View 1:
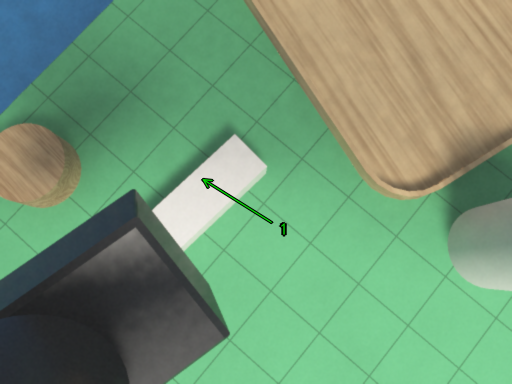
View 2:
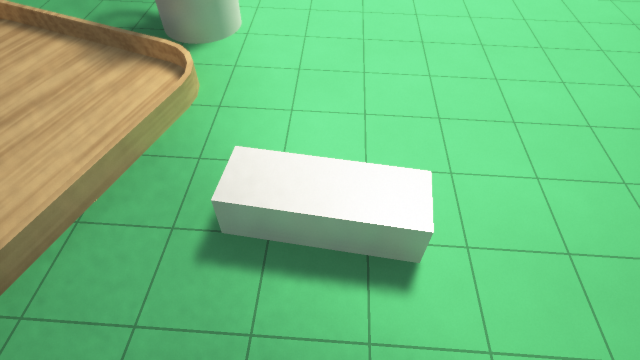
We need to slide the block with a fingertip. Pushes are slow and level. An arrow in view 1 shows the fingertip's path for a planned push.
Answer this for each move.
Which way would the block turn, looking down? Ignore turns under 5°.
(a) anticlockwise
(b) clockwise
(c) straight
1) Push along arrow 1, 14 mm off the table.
a
